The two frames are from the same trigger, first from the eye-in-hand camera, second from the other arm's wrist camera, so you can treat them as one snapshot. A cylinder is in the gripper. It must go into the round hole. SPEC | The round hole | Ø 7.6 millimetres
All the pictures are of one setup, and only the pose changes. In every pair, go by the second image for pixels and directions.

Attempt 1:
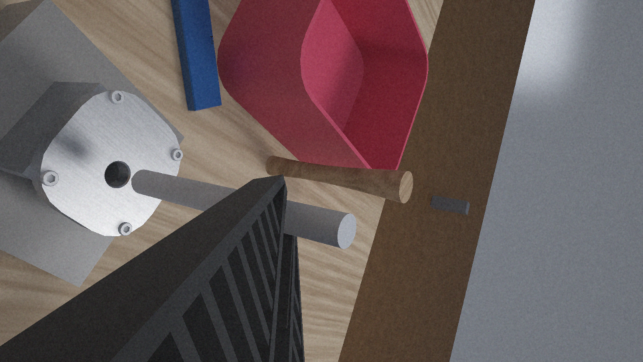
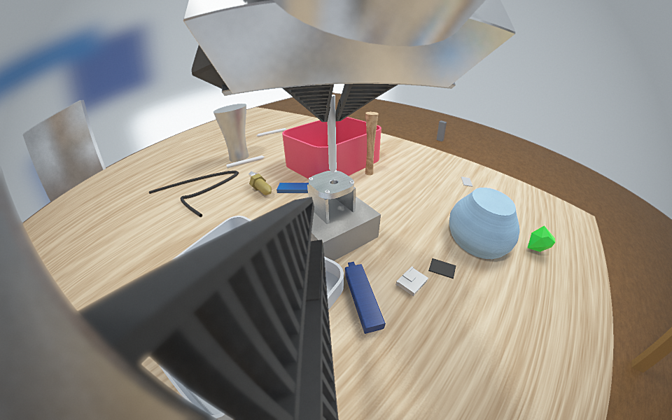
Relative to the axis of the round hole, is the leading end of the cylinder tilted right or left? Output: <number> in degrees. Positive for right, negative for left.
0
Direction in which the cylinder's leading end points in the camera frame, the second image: [0.02, 0.80, 0.60]

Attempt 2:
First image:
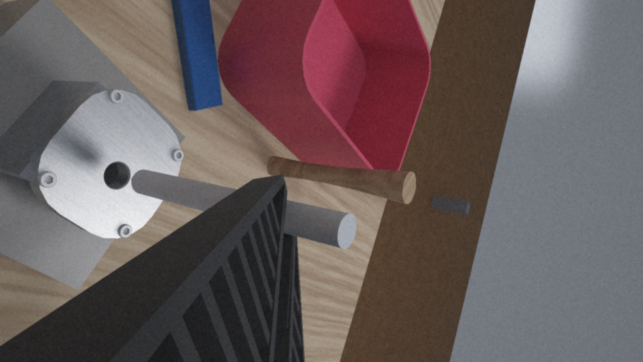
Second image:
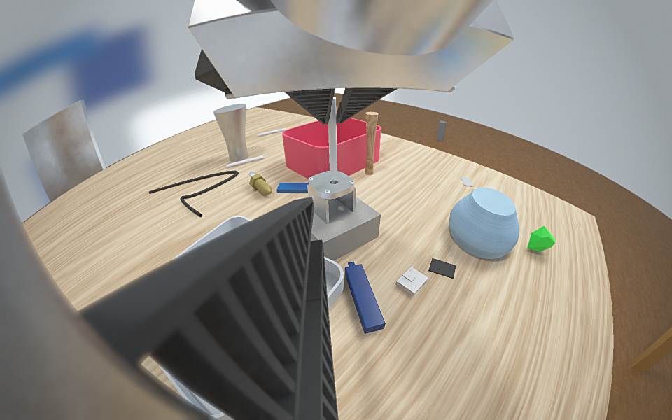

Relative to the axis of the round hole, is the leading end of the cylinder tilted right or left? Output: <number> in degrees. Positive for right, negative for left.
0
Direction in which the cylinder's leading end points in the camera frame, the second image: [0.02, 0.80, 0.60]
